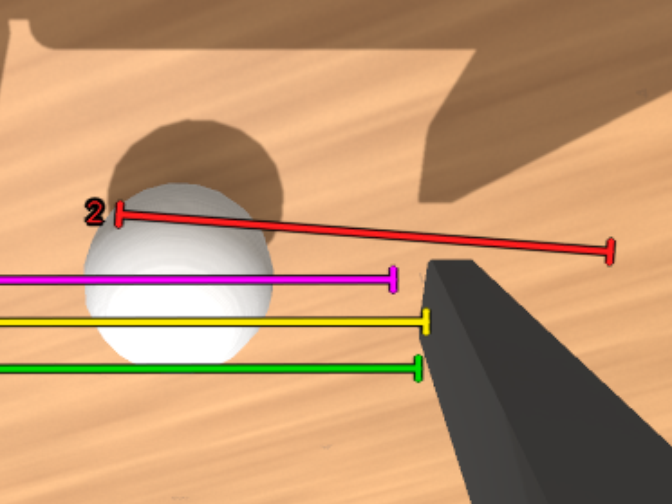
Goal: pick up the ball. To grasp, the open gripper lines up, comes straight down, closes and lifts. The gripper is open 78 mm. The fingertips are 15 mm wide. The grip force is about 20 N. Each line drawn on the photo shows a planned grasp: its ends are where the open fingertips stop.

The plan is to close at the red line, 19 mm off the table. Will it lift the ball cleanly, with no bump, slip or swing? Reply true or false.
false
